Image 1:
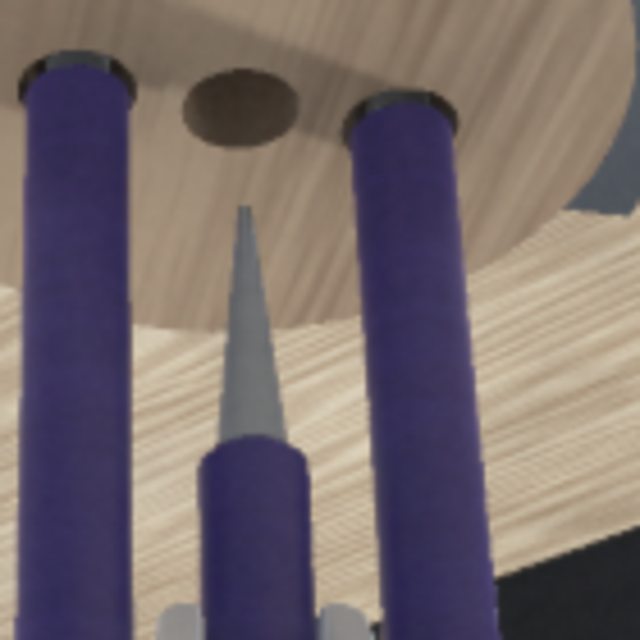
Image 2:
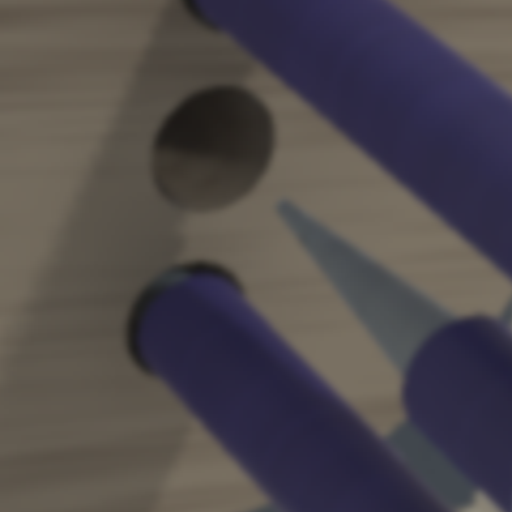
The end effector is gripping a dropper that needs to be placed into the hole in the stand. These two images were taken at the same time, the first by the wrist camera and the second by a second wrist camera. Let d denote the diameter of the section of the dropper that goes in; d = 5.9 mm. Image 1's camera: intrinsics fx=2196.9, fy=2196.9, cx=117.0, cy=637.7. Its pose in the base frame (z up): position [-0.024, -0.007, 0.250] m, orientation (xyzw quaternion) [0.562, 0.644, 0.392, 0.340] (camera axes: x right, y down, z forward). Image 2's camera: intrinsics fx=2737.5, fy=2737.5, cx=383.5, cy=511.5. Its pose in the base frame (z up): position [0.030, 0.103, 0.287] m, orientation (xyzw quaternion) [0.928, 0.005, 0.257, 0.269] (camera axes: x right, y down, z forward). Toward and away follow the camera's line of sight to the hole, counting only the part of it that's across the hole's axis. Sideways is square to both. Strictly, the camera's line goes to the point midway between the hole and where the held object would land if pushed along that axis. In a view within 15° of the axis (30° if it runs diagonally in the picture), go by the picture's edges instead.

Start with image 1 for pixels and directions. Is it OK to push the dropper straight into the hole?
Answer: Yes. It's lined up and straight, so push it straight in.
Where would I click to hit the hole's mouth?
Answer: (240, 110)
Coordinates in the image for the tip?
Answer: (244, 209)
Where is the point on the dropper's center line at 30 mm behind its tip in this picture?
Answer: (254, 520)
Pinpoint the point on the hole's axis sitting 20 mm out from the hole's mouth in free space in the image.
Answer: (247, 302)
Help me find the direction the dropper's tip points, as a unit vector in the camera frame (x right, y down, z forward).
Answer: [0.00, -0.89, 0.46]
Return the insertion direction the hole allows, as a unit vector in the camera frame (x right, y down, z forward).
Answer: [0.00, -0.89, 0.46]
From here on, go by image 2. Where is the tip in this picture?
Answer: (282, 206)
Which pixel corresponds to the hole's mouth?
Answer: (213, 149)
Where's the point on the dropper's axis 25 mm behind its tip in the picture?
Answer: (458, 373)
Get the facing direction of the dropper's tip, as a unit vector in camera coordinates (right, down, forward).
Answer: [-0.48, -0.51, 0.72]
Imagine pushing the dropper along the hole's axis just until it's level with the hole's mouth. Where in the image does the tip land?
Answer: (220, 147)
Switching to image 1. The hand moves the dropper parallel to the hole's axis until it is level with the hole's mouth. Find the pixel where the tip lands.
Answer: (240, 114)
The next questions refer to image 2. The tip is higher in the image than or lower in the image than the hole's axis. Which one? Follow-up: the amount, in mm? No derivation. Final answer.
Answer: higher, 0.4 mm
